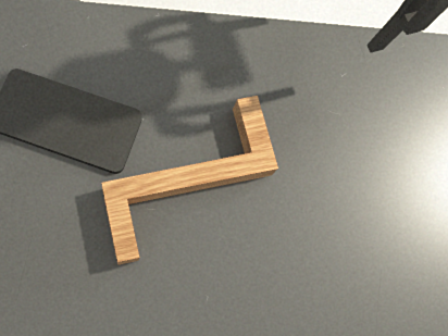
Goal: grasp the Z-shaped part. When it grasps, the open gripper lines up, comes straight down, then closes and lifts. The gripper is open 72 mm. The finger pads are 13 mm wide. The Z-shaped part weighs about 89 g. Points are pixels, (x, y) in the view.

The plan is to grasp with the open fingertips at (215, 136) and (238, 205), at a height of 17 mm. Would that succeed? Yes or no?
Yes
